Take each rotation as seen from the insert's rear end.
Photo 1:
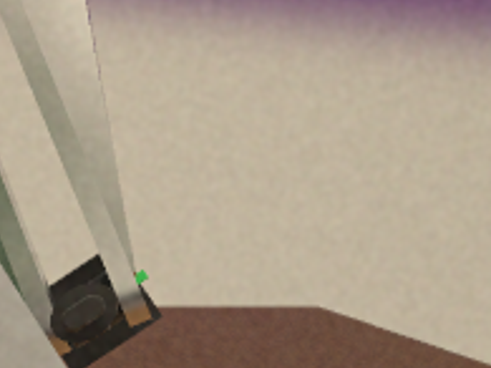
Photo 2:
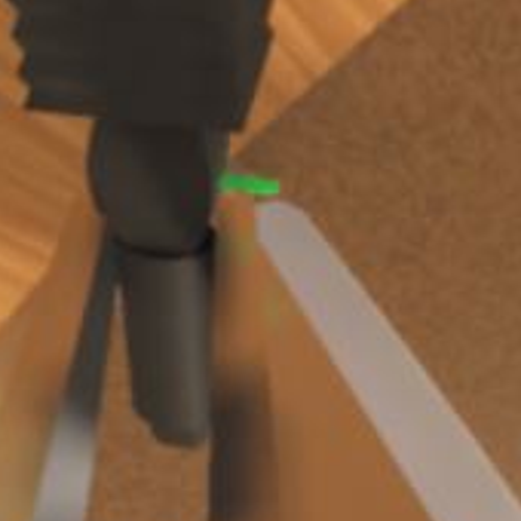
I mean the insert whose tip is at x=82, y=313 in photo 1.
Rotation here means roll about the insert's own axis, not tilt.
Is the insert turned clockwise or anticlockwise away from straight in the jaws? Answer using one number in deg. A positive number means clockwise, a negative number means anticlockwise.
12
